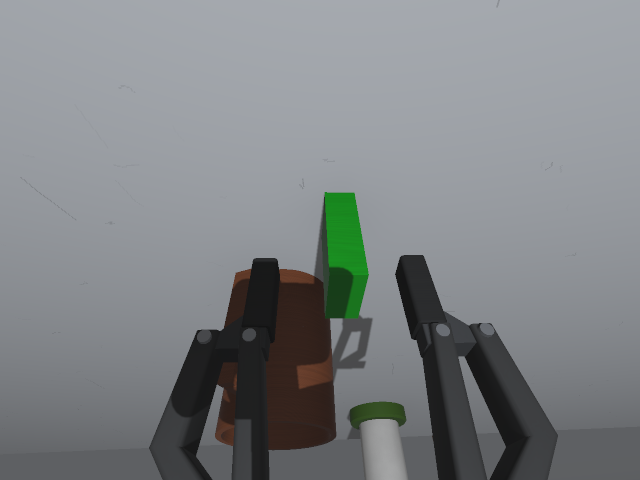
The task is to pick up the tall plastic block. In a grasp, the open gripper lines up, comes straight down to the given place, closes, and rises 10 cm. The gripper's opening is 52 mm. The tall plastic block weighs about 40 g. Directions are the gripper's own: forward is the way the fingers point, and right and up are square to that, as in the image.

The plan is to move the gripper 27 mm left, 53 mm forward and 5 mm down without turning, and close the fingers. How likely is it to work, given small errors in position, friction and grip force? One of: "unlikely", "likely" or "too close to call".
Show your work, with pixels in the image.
Open fingertips: (239, 202) and (330, 201)
Their height above the table: 11 mm
Way in: a finger hits the tall plastic block at (357, 273).
Answer: unlikely

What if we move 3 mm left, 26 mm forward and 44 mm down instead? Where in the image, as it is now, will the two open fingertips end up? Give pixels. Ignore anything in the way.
(283, 280) and (369, 278)

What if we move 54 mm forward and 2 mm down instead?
(286, 196) and (377, 195)

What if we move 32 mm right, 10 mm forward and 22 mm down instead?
(346, 278) and (447, 276)

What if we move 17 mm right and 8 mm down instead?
(318, 278) and (431, 275)
